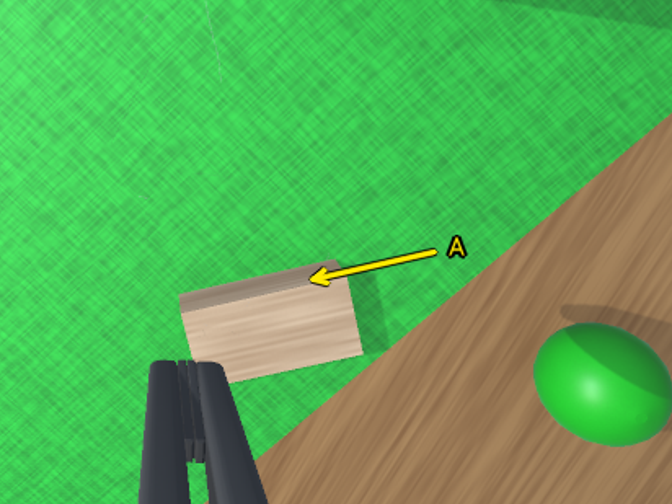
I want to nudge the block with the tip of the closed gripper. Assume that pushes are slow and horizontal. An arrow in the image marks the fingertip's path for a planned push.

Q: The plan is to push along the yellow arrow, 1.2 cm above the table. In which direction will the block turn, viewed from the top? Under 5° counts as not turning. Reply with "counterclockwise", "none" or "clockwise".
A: counterclockwise

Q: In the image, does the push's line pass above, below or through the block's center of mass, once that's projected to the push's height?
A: Above it

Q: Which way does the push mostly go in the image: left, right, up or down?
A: left

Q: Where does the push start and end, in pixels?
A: From (434, 252) to (313, 279)
